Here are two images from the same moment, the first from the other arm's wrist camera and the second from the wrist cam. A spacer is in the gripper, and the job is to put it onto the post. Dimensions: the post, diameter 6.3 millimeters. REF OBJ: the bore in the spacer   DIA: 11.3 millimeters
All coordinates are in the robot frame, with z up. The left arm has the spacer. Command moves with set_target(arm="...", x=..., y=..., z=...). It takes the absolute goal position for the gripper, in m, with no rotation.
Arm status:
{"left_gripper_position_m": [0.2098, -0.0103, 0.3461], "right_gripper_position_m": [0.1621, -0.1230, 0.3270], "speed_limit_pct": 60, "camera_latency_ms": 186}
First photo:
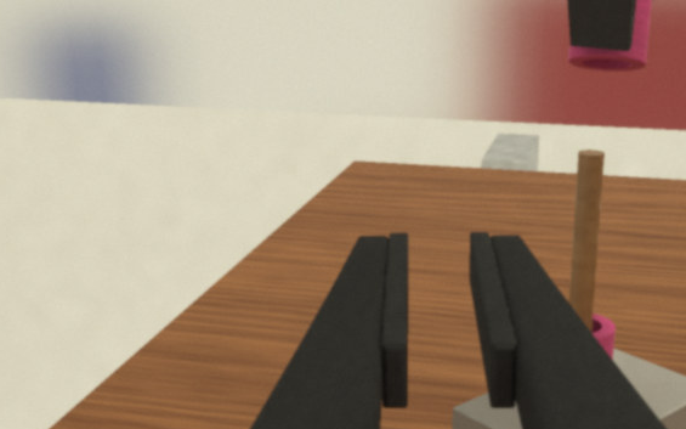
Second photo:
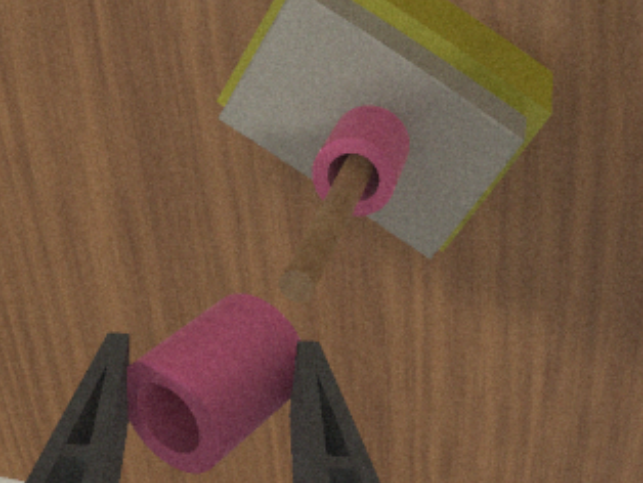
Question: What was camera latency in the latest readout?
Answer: 186 ms
